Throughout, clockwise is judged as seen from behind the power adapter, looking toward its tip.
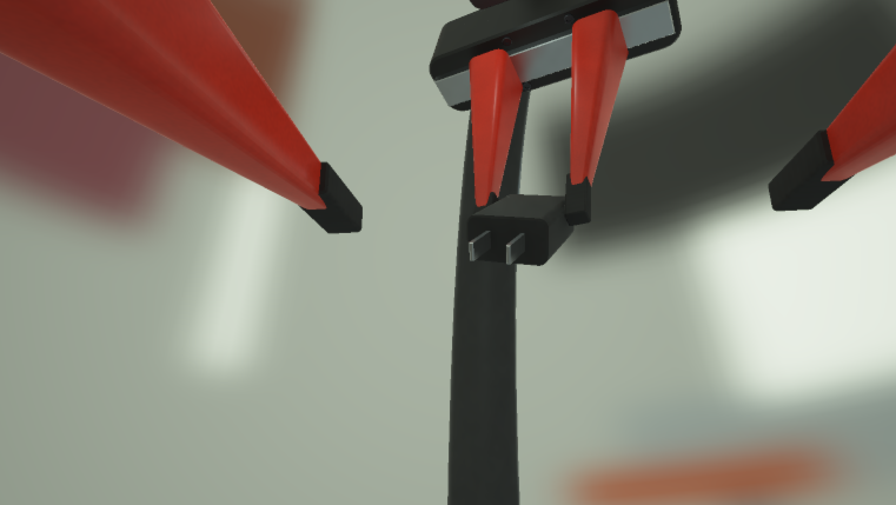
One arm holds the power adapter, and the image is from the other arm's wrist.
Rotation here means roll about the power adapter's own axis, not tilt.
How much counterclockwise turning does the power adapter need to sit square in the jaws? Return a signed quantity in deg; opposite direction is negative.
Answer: -15.0

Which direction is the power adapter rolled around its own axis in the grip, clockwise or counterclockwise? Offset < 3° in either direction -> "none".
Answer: counterclockwise
